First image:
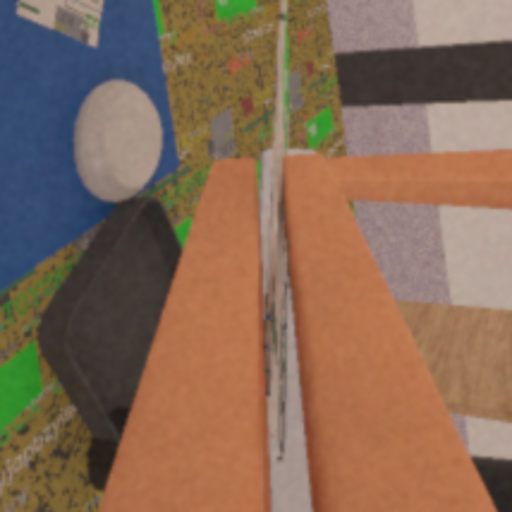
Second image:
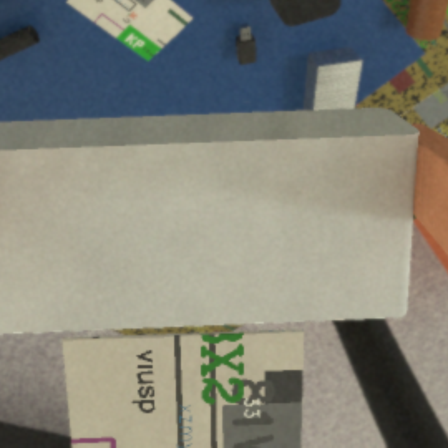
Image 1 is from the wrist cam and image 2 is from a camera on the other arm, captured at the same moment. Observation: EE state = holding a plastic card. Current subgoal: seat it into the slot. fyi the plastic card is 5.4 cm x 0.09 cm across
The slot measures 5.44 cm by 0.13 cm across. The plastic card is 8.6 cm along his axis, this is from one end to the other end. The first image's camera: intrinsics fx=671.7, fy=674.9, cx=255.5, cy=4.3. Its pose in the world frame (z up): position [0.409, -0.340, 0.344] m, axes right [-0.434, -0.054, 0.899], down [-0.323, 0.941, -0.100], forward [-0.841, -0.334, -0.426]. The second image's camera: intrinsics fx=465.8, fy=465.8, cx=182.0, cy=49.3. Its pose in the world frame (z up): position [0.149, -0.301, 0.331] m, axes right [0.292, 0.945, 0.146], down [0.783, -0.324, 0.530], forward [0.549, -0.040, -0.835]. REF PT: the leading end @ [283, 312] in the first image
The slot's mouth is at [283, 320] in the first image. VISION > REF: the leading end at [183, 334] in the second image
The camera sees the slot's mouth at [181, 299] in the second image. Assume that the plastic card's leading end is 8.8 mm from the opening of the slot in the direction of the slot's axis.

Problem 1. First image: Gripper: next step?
It's lined up and straight, so slide it straight in.

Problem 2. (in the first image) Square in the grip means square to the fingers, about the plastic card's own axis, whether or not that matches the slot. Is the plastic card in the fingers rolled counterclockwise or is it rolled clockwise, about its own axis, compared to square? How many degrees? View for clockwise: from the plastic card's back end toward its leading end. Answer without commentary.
6° clockwise
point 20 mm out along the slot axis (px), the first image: [283, 299]
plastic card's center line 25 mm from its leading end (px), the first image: [282, 281]
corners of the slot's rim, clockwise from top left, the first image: [284, 210], [289, 211], [282, 454], [276, 454]
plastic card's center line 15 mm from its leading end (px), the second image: [185, 390]
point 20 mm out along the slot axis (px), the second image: [184, 376]
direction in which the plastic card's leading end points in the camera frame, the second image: [-0.03, -0.98, -0.20]
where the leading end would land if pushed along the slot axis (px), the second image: [181, 299]
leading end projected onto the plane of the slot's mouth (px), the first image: [283, 320]
